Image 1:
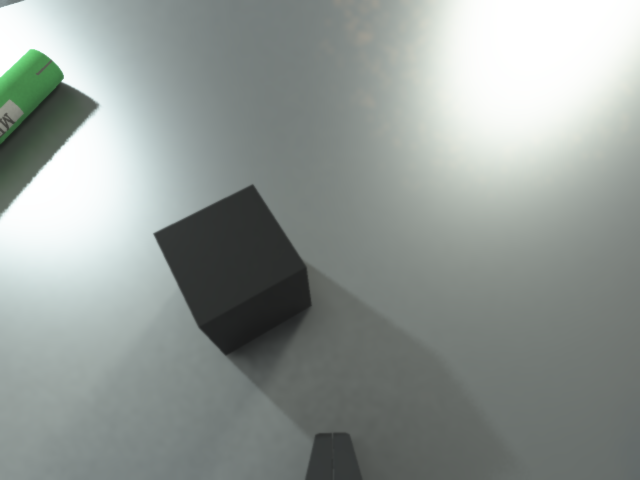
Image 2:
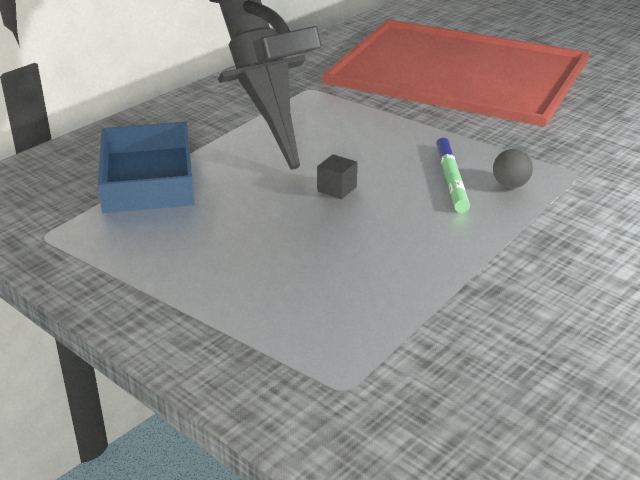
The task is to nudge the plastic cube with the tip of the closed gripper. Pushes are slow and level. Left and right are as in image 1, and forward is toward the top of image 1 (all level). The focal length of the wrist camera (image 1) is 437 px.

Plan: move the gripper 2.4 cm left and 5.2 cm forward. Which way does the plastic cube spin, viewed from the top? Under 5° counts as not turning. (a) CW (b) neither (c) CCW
c

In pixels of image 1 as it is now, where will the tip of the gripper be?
(255, 267)

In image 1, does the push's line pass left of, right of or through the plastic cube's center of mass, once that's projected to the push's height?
Right of it
